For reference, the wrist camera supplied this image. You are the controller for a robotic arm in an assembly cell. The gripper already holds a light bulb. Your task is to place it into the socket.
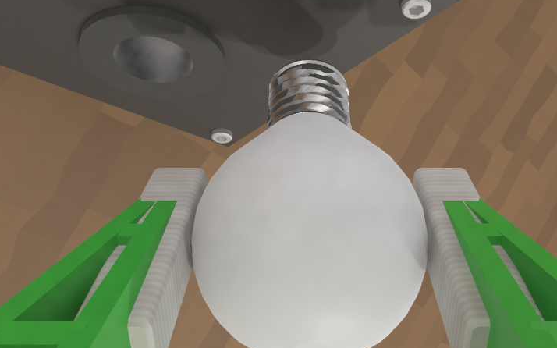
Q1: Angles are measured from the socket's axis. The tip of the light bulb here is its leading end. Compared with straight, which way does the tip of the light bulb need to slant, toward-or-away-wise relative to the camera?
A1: Toward the camera
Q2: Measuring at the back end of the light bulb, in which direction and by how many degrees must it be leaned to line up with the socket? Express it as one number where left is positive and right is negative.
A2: -2°
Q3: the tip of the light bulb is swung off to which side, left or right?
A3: right
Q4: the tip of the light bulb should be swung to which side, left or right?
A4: left
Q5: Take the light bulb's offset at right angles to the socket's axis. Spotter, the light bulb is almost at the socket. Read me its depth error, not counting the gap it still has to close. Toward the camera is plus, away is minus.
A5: +7.6 mm
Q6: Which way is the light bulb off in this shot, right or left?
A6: It's off to the right.
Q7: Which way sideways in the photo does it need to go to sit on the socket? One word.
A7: left
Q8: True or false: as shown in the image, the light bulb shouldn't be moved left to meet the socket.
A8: False
